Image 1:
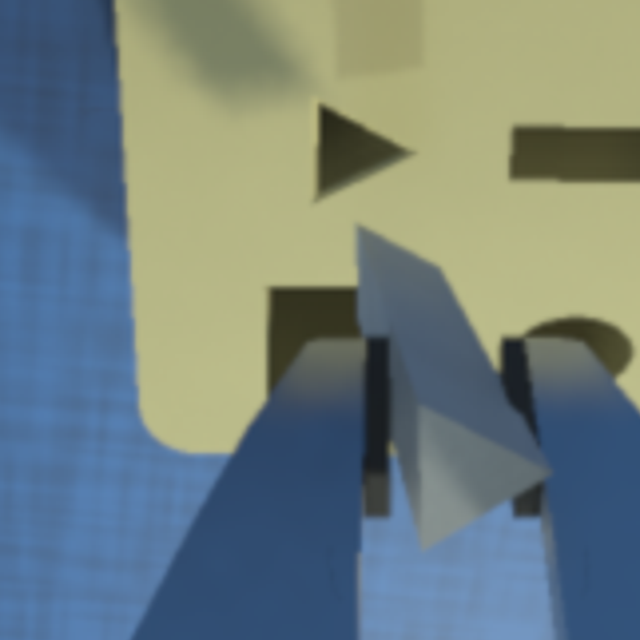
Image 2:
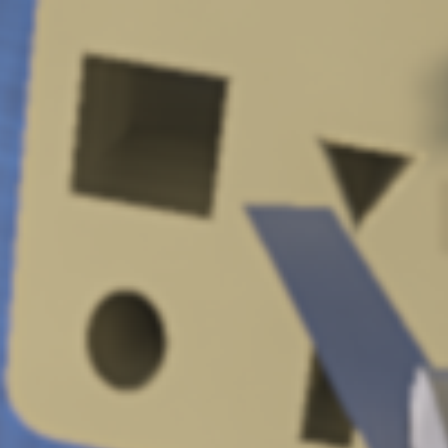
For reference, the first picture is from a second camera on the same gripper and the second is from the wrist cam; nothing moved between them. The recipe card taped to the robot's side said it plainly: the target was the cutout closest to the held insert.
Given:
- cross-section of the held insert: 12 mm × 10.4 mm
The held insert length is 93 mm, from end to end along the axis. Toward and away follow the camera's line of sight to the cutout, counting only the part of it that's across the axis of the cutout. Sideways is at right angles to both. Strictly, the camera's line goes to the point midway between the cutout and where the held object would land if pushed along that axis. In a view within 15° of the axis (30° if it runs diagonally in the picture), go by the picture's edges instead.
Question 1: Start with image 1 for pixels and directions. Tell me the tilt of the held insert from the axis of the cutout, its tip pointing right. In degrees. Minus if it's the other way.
-3

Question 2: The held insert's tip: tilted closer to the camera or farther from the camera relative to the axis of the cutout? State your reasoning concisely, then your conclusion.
Tip at [384, 269]
50 mm back along its center line: [418, 357]
If it were straight, that would be at [398, 528]
The difference has a component of 147.3 px closer to the camera
At about 7.8 px/mm, that's 147.3 / 7.8 = 18.9 mm
Its rear end leans asin(18.9 / 50) = 22° that way, so its tip points farther from the camera
So: Farther

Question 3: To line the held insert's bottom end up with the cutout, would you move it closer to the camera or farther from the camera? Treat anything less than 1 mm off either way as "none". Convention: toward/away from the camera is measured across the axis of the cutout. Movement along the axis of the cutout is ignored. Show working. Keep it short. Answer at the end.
Image 1: tip at [384, 269], cutout at [347, 151]
Image 2: tip at [284, 229], cutout at [366, 175]
Let g be the gap along the axis, d the offset away from image 1's camera, and s the offset to the right in image 1
s ≈ 4.1 mm
In image 1 it looks 14.6 mm out along the axis: 0.48 g + 0.87 d - 0.01 s = 14.6
In image 2 it looks -7.6 mm across the axis (right is positive): -0.97 d + 0.26 s = -7.6
Solving: g = 14.3 mm, d = 8.9 mm
So: Closer
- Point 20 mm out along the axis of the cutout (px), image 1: [349, 233]
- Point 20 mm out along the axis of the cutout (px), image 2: [348, 223]
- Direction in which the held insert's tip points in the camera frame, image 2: [-0.28, -0.35, 0.89]
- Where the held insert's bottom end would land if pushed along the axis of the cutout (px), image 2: [300, 195]
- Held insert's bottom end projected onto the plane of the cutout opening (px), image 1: [381, 210]
